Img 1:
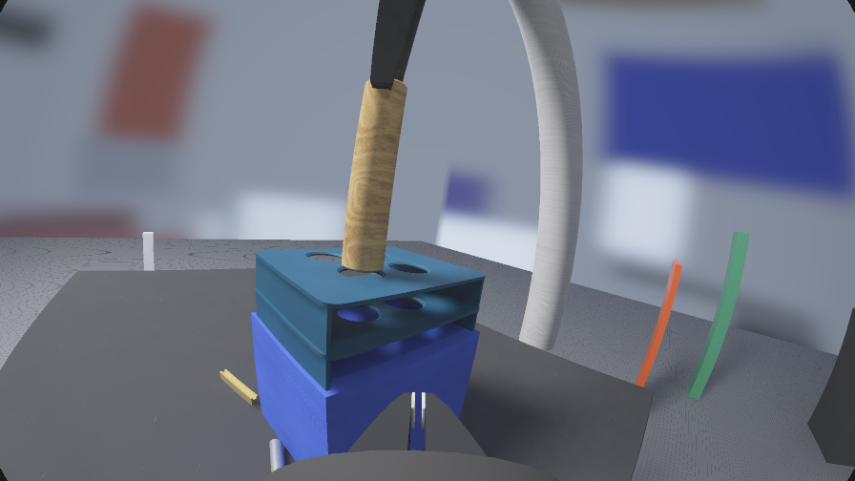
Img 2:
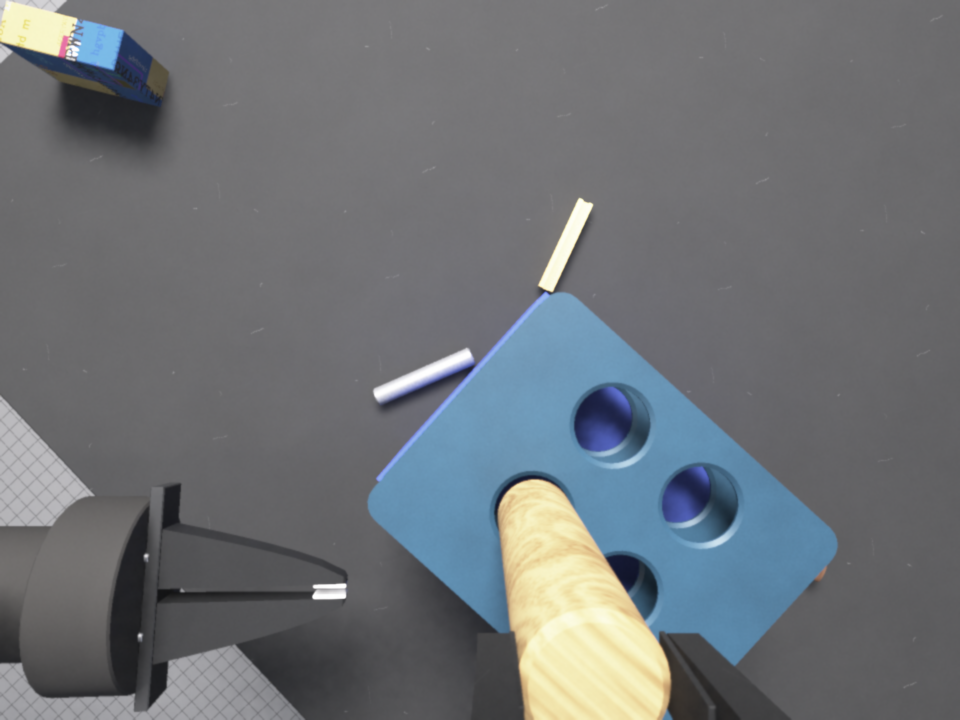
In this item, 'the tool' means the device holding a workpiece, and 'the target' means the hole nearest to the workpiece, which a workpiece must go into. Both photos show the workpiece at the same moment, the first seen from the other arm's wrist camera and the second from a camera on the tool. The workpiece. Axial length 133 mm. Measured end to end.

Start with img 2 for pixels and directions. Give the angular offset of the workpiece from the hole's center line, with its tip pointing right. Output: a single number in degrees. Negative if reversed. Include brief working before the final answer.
Tip at [534, 515]
50 mm back along its center line: [548, 554]
If it were straight, that would be at [547, 555]
The difference has a component of 0.7 px right
At about 3.06 px/mm, that's 0.7 / 3.06 = 0.2 mm
Its tail end leans asin(0.2 / 50) = 0° that way
=> 0
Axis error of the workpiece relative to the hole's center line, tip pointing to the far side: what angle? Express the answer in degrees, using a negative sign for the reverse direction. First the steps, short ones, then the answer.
If it were straight, the workpiece would be seen about 15° from end-on
It's seen about 15° from end-on
Its tail end leans 15 - 15 = 0°
=> 0
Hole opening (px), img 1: [361, 272]
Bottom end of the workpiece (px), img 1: [362, 268]
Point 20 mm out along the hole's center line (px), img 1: [364, 244]
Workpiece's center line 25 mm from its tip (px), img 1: [365, 233]
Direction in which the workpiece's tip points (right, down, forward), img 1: [-0.13, 0.98, 0.13]
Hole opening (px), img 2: [532, 513]
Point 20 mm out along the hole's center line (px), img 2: [536, 527]
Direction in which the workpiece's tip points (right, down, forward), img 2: [0.00, 0.00, 1.00]
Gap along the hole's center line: 3.1 mm
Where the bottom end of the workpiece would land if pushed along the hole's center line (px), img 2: [534, 513]
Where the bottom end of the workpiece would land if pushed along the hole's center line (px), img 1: [361, 272]
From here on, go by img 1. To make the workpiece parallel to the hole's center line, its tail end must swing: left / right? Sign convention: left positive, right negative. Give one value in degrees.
0
